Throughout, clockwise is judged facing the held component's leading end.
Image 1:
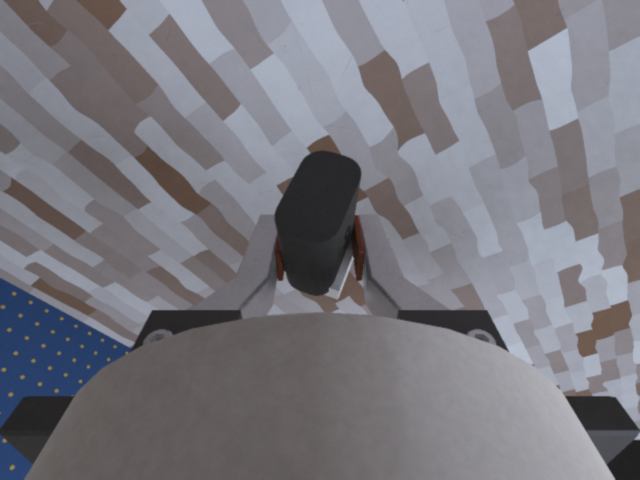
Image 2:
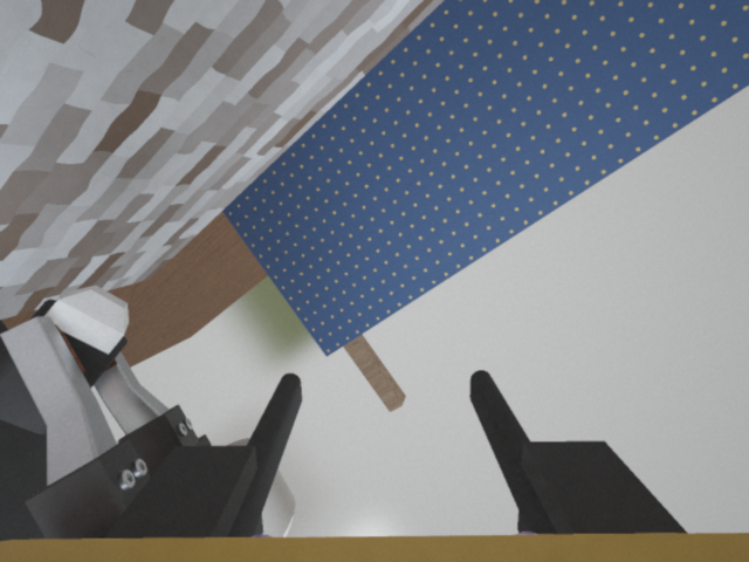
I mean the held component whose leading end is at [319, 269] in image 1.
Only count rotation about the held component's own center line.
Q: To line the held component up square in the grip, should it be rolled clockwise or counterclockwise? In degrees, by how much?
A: clockwise, 21.2°
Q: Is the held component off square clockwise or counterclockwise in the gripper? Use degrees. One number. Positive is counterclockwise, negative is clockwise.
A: 21.2
